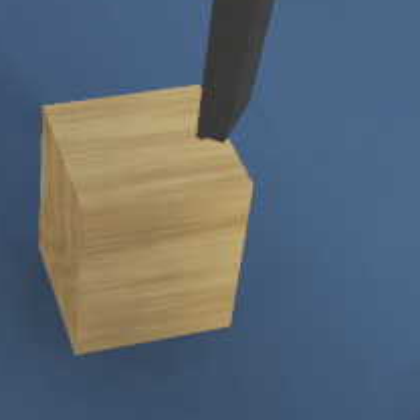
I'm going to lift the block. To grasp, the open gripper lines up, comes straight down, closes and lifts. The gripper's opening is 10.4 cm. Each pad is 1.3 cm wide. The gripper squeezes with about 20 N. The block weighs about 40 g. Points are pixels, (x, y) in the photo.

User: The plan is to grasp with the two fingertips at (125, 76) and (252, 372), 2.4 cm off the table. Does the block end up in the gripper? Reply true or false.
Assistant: true
